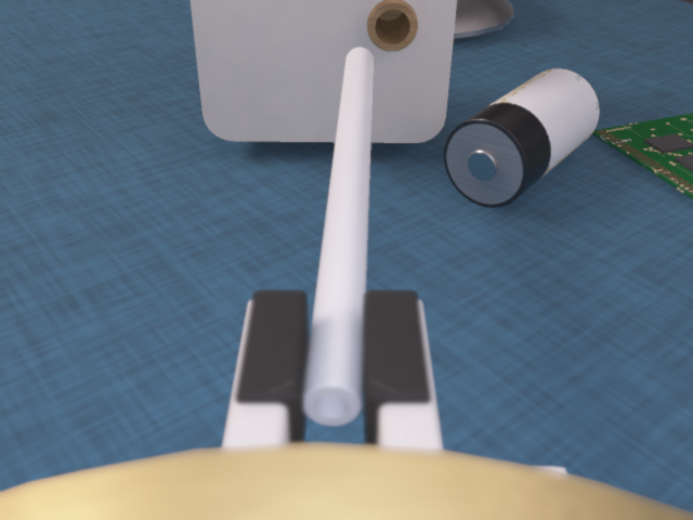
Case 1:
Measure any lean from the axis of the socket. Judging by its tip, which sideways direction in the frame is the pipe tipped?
Right
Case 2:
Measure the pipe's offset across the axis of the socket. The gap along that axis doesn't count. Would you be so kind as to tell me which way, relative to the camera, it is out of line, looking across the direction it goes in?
Away from the camera
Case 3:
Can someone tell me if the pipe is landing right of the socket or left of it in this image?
It's landing left of it.
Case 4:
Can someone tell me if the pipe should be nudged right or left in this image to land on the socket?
It should be nudged right.
